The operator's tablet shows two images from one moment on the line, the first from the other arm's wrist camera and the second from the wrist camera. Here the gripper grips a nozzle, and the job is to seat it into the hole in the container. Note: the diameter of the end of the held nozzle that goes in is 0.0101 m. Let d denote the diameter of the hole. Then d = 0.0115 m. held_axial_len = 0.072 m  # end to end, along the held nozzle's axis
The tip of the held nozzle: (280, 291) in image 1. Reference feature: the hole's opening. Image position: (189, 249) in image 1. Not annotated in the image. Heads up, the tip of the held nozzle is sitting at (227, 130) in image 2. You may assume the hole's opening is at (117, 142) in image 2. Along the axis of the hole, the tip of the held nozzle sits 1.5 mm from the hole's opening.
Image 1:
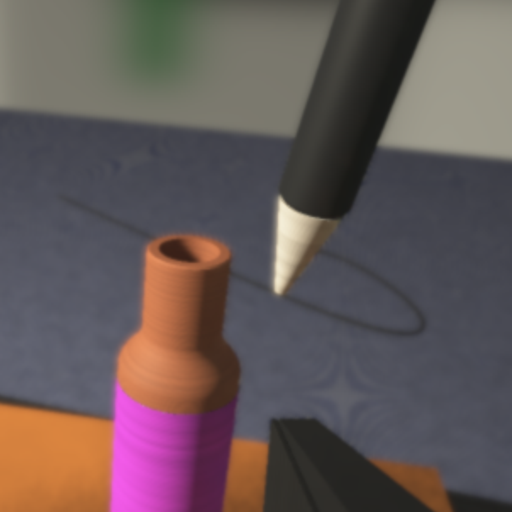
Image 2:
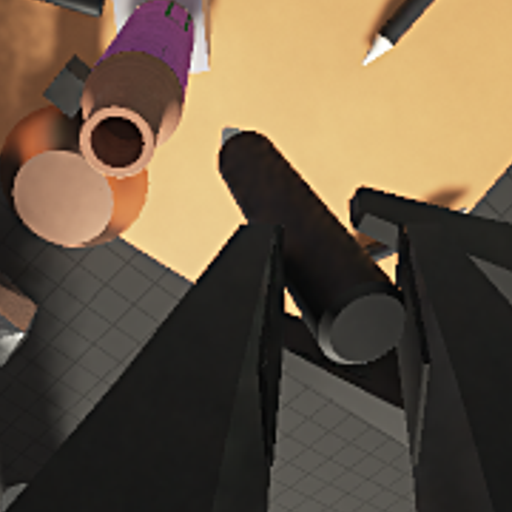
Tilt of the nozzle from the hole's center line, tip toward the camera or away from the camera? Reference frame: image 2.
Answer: away

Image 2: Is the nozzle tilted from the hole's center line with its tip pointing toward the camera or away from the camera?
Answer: away

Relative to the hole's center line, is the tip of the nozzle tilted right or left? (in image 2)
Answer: left

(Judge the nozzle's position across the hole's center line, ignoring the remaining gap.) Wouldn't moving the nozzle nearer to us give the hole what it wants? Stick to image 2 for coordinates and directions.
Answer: No

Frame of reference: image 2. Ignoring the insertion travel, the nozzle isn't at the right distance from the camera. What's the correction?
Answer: Move it farther from the camera.

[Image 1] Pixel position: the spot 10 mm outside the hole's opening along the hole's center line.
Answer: (193, 199)

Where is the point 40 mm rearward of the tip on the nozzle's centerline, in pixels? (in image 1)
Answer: (371, 42)

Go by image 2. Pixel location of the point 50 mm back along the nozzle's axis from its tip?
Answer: (303, 240)

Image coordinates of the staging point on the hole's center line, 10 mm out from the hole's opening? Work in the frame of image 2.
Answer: (110, 161)

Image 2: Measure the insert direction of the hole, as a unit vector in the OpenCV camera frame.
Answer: [-0.16, -0.30, 0.94]

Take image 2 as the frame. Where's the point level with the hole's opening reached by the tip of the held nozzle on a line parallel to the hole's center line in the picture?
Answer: (226, 128)

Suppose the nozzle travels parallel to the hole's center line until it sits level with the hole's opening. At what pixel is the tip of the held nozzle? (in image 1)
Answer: (279, 299)

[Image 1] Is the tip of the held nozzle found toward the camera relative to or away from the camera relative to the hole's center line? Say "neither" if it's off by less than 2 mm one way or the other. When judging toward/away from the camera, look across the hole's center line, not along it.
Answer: toward

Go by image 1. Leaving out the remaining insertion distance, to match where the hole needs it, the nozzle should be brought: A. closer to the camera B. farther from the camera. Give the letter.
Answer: B
